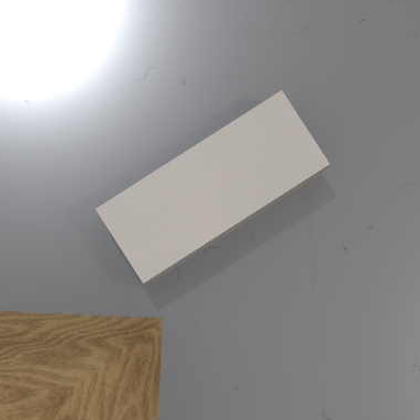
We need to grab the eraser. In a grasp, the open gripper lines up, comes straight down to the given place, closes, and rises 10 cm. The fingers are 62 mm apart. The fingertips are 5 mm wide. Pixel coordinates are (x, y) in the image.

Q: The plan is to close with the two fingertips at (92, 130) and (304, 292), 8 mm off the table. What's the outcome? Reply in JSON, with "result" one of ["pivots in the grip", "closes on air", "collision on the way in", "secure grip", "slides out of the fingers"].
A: {"result": "secure grip"}
